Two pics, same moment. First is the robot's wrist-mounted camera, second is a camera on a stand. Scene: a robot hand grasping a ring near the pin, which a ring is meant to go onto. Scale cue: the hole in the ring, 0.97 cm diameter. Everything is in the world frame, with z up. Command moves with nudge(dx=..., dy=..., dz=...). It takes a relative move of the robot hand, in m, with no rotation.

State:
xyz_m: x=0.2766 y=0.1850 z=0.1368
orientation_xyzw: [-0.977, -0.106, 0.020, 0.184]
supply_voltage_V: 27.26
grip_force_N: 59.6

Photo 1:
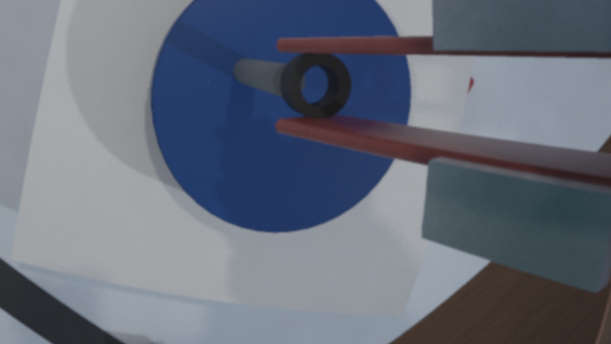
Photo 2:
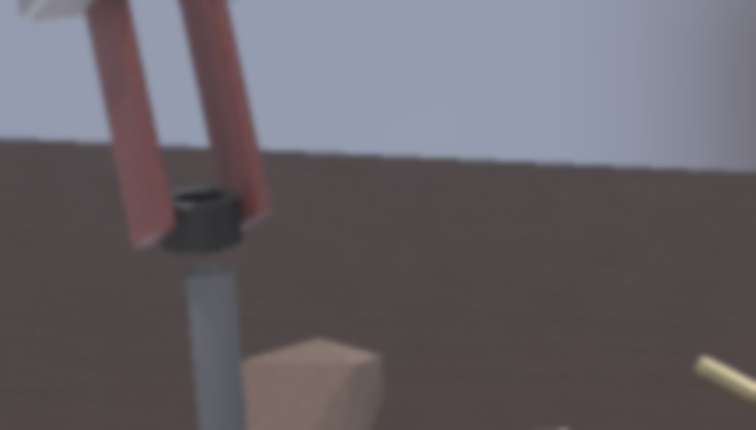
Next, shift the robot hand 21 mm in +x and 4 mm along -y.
nudge(dx=0.0210, dy=-0.0040, dz=0.0000)
